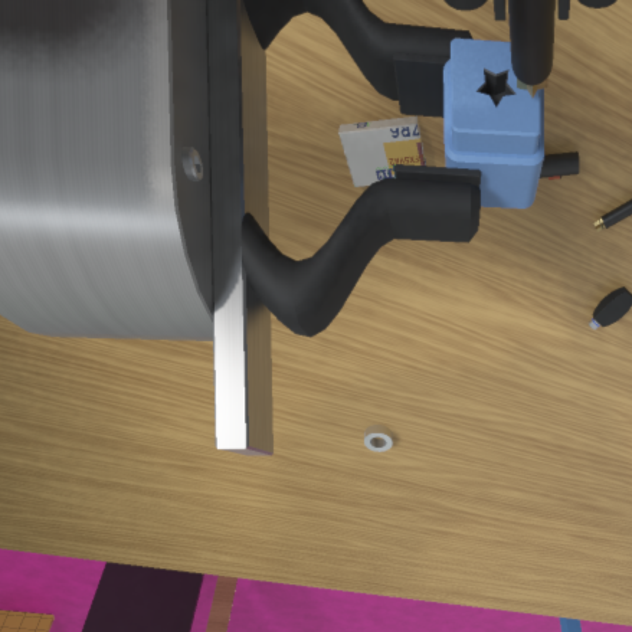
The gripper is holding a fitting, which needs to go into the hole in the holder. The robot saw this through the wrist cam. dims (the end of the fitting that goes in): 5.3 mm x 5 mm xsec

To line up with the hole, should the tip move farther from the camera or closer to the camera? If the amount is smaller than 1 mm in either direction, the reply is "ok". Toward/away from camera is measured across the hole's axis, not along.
Farther
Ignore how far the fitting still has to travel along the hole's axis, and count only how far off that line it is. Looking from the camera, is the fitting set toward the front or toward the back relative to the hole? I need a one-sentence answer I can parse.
It is set toward the front.
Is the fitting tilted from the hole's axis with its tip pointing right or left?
Right
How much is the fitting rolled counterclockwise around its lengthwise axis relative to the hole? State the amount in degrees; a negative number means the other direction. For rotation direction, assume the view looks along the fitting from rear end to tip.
1
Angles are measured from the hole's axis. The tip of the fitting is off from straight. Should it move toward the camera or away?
toward
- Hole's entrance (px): (496, 86)
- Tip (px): (532, 83)
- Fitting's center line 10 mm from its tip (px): (532, 38)
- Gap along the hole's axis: 6 mm
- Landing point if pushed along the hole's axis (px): (528, 105)
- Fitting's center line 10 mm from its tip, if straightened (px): (539, 35)
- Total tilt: 7°
